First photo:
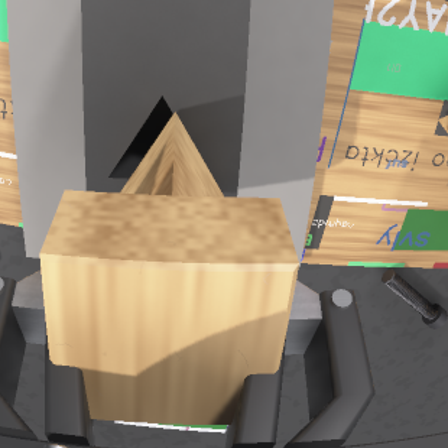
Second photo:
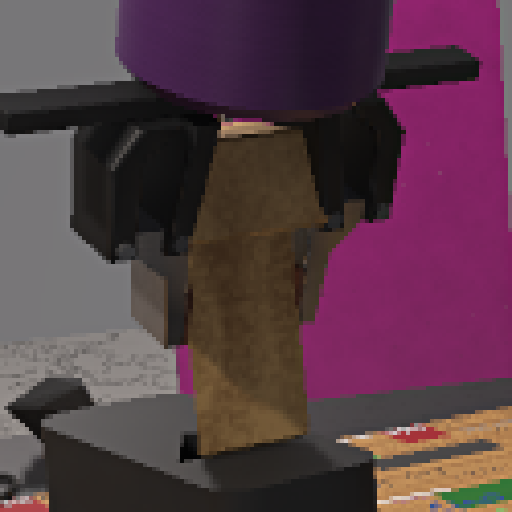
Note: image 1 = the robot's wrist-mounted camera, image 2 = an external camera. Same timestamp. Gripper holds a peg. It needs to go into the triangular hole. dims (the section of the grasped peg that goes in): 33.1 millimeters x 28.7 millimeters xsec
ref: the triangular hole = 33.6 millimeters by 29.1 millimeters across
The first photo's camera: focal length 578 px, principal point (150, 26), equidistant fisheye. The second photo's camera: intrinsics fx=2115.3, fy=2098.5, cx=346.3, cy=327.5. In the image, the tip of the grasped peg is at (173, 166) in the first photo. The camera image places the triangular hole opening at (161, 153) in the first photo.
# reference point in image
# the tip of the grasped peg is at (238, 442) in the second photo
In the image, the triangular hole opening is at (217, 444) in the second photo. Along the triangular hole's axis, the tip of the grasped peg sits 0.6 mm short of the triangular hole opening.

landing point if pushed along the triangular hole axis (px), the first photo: (173, 166)
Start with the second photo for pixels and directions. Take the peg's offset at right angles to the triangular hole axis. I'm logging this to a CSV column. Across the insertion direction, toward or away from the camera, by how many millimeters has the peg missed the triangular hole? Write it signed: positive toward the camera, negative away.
2
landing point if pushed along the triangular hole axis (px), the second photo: (238, 444)
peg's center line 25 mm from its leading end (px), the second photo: (229, 350)
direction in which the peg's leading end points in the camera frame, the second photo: [0.08, 0.98, 0.17]
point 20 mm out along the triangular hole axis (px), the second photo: (211, 371)
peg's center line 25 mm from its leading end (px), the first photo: (171, 206)
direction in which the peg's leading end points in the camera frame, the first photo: [0.05, -0.22, 0.98]
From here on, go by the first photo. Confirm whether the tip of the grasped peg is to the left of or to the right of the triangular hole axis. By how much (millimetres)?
4 mm right
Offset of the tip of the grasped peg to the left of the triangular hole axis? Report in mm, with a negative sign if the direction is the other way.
-4
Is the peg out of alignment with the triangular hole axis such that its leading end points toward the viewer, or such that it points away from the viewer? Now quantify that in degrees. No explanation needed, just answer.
1° away
